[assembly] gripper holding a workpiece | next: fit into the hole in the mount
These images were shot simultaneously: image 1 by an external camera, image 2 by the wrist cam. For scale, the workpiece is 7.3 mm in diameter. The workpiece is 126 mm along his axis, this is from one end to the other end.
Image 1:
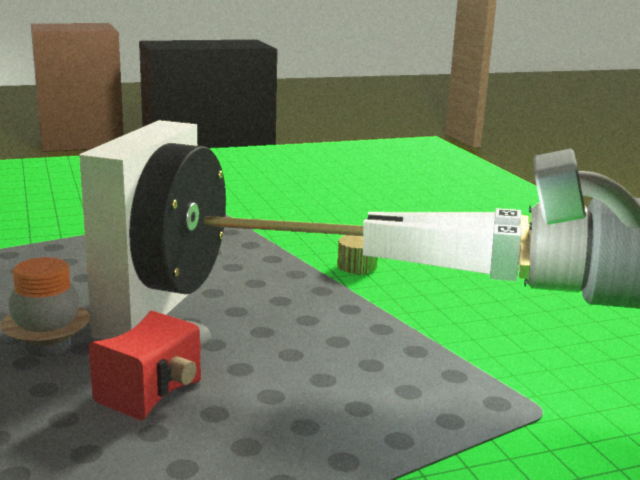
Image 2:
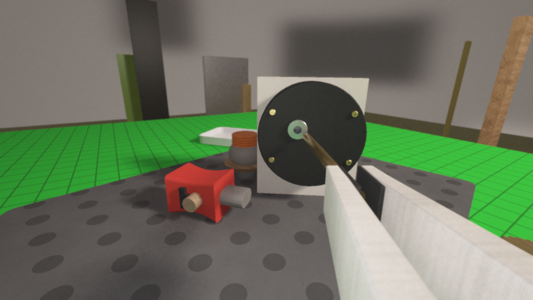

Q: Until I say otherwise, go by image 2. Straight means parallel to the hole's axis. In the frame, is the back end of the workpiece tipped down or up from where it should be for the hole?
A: up

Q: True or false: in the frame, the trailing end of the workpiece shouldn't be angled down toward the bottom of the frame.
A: False

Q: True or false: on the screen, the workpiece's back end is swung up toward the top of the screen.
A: True

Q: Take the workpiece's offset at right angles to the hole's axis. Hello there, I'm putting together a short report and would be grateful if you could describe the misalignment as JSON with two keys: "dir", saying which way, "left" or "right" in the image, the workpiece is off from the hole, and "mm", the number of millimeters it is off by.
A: {"dir": "right", "mm": 8.1}

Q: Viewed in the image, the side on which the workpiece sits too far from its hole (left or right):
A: Right

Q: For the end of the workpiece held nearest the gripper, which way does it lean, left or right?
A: right

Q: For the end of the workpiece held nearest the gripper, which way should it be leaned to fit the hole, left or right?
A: left

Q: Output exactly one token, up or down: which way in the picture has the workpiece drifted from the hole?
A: down

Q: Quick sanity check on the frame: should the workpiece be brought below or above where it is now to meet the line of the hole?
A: Above
